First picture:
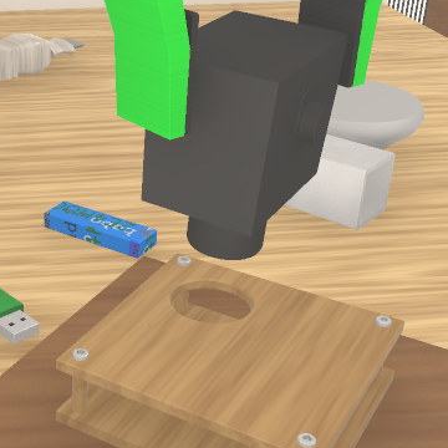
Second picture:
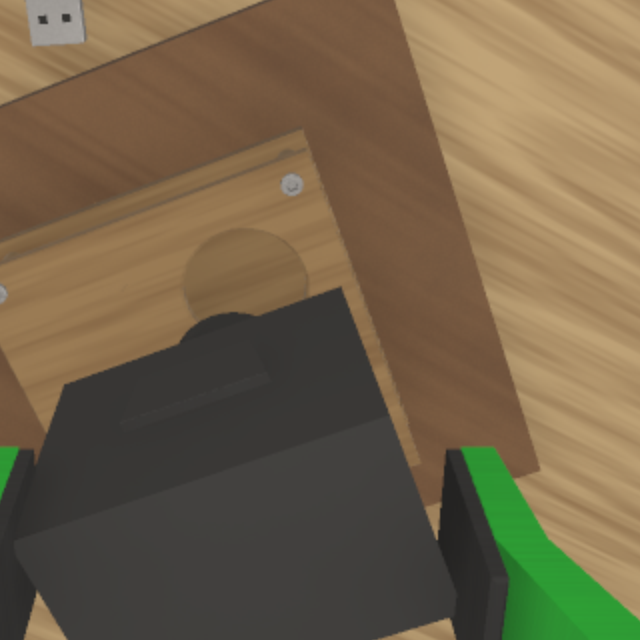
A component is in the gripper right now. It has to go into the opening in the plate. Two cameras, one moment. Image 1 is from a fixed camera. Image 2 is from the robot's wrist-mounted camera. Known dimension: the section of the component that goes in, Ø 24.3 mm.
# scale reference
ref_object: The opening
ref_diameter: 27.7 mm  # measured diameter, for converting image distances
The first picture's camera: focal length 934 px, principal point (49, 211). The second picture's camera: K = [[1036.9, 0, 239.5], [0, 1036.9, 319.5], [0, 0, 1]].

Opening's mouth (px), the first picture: (210, 299)
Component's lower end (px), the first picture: (224, 241)
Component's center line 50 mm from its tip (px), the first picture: (246, 94)
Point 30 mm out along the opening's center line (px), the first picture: (217, 220)
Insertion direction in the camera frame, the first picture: [0.00, 0.90, 0.44]
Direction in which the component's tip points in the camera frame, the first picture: [-0.05, 0.89, 0.46]
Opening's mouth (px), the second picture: (244, 289)
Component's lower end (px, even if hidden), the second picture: (233, 363)
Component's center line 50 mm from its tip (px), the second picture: (239, 512)
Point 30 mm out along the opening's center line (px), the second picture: (245, 346)
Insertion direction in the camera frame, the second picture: [0.00, -0.40, 0.92]
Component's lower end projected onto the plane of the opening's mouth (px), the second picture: (233, 313)
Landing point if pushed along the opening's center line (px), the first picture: (217, 309)
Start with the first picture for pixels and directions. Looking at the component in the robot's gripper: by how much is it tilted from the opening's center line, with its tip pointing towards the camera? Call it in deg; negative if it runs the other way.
-1
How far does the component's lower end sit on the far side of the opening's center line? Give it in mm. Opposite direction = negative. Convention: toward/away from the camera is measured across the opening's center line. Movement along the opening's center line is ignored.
-5.9
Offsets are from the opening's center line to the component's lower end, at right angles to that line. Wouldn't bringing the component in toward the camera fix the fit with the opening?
No
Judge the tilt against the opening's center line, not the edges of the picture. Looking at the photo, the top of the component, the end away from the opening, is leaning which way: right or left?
right
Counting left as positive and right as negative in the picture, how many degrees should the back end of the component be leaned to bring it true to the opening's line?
3°
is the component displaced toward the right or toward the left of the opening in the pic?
toward the right
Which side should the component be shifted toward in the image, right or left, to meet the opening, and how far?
Left, 2.5 mm
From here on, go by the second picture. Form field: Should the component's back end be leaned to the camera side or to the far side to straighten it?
The back end should be leaned 3° to the camera side.
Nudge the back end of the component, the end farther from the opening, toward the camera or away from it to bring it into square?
Toward the camera
